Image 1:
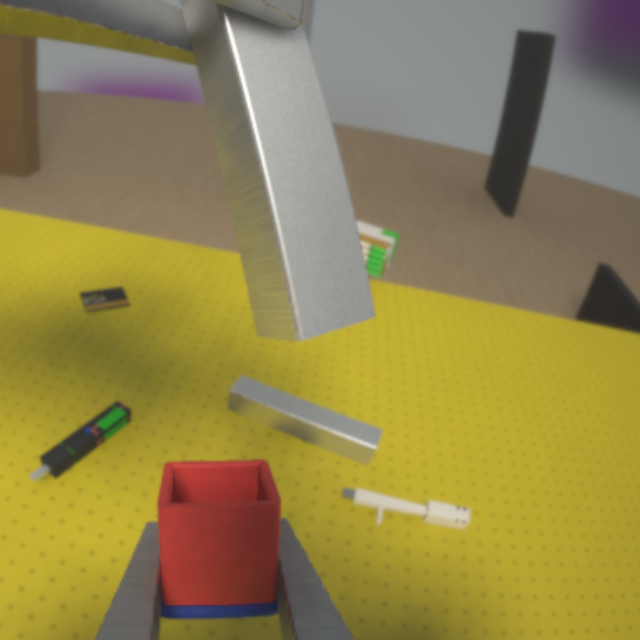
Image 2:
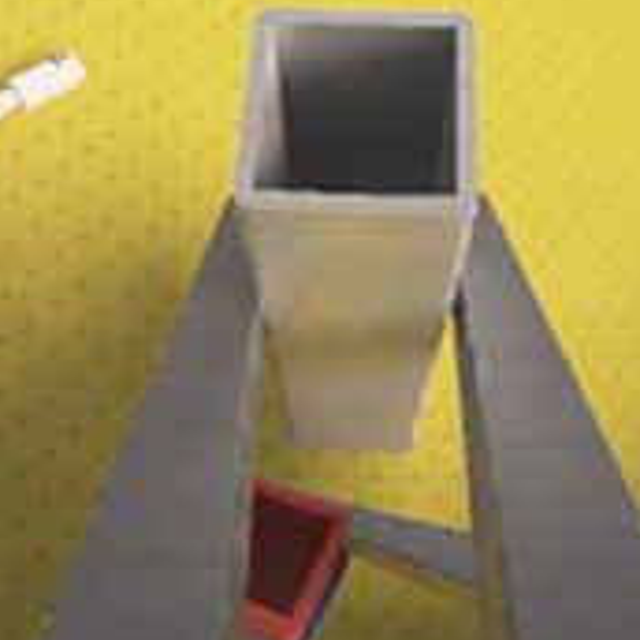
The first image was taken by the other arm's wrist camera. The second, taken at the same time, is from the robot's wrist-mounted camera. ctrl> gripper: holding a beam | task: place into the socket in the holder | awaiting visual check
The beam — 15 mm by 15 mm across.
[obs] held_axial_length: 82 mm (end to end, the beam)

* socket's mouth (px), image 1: [217, 481]
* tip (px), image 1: [314, 326]
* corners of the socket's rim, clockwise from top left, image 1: [174, 465], [257, 463], [268, 499], [169, 501]
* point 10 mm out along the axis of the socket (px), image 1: [217, 430]
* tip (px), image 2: [355, 396]
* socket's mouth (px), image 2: [258, 546]
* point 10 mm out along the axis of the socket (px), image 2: [260, 527]
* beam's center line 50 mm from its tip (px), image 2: [357, 270]
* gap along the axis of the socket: 28.8 mm
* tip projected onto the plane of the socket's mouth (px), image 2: [337, 469]
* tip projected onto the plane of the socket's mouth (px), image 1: [310, 488]
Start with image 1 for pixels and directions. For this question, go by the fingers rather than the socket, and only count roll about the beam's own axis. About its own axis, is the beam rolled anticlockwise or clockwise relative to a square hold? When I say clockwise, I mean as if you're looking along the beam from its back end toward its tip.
clockwise
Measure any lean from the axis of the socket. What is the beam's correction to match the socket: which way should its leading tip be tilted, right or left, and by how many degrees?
Left, 11 degrees
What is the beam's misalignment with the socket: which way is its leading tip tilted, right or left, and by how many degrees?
Right, 11 degrees
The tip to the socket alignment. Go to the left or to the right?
left
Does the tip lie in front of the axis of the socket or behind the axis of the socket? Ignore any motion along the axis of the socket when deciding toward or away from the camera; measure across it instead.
in front
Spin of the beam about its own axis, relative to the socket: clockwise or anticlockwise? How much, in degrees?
anticlockwise, 19°
